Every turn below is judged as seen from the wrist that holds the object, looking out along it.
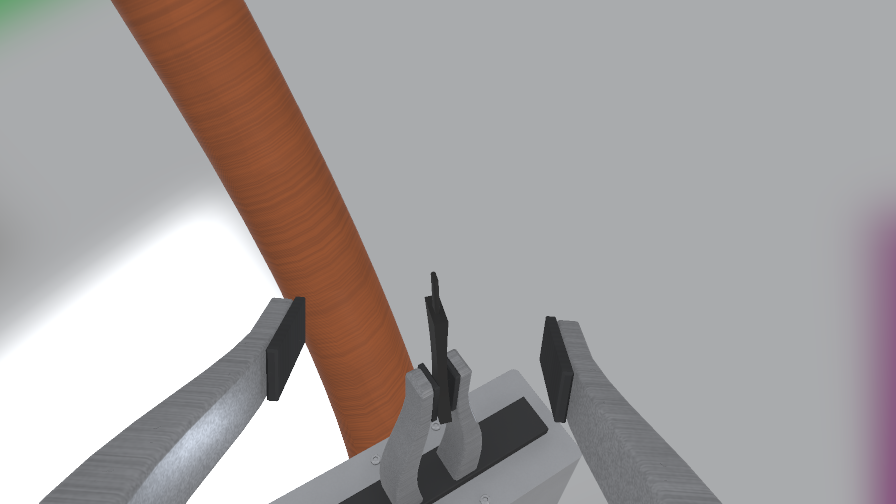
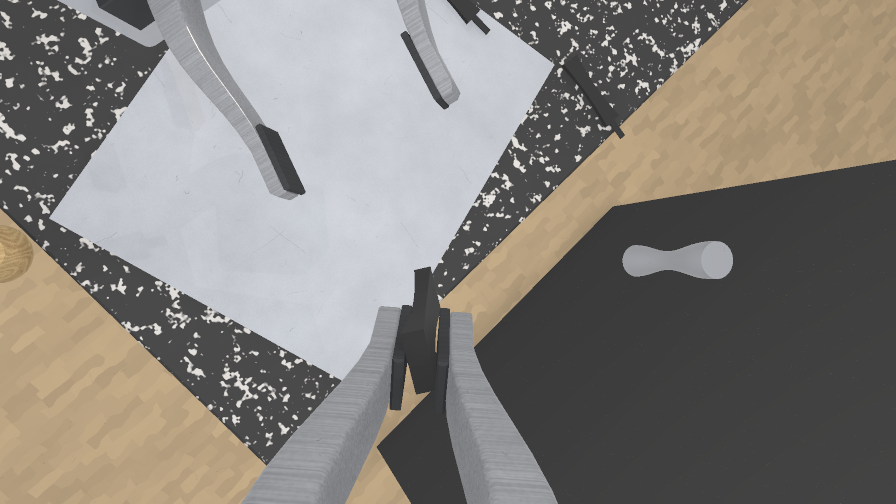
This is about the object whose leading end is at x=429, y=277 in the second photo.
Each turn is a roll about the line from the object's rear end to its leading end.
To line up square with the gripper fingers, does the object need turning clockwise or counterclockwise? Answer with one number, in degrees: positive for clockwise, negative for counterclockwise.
18
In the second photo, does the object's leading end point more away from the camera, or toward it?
away
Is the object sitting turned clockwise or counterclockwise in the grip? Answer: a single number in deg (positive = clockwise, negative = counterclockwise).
-18
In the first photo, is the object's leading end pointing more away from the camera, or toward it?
toward
